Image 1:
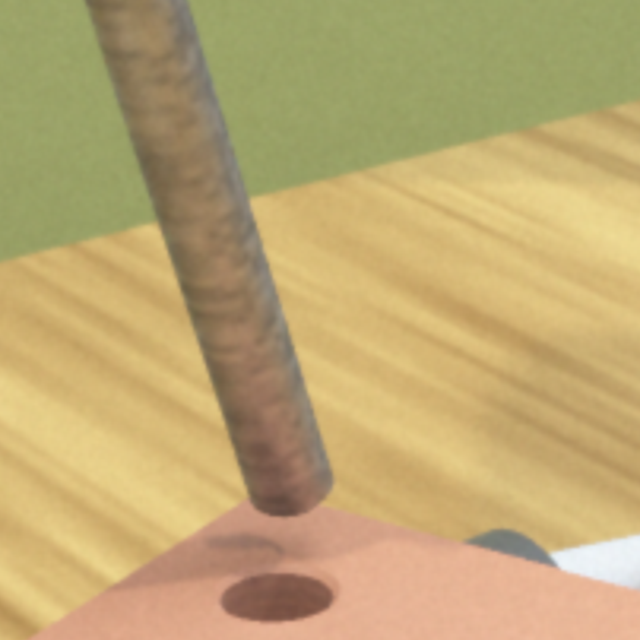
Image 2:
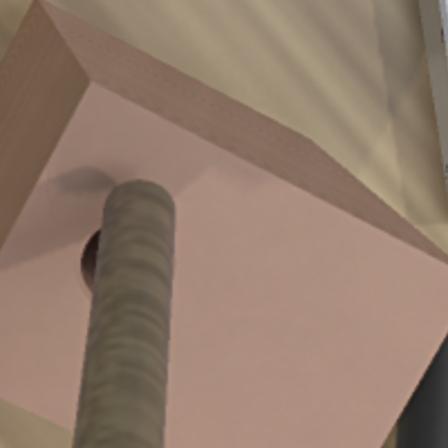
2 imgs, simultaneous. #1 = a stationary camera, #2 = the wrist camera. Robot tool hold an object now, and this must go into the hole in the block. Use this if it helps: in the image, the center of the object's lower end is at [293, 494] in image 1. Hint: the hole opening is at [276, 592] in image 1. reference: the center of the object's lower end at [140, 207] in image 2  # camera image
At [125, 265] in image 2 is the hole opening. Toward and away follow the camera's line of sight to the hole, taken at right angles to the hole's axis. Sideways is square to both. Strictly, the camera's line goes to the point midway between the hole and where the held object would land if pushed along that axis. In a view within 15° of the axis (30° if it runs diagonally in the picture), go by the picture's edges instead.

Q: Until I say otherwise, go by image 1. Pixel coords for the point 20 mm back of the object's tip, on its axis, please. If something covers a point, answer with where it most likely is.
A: [220, 264]
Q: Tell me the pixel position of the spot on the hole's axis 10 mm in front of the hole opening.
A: [271, 457]
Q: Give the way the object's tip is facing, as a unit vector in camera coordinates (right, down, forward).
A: [0.18, 0.75, 0.64]
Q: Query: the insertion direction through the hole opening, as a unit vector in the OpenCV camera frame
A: [0.00, 0.90, 0.43]
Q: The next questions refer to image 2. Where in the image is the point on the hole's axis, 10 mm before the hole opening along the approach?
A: [141, 300]
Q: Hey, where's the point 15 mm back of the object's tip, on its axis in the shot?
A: [131, 307]
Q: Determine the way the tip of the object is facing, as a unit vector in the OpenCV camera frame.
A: [0.07, -0.46, 0.89]
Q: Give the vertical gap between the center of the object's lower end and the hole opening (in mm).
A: 4.4
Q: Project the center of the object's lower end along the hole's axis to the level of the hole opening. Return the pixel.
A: [133, 195]
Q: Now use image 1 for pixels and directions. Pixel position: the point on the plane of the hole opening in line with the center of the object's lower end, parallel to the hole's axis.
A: [296, 551]
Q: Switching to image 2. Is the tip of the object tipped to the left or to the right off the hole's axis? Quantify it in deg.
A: 16.0 degrees right
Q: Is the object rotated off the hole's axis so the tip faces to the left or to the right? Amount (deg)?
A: 16.0 degrees right
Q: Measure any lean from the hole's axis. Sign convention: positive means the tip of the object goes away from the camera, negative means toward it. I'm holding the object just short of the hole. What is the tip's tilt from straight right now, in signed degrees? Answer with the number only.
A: -9.5
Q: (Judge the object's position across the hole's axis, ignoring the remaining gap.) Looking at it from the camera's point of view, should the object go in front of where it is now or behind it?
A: behind
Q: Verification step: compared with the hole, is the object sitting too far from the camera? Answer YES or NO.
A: NO
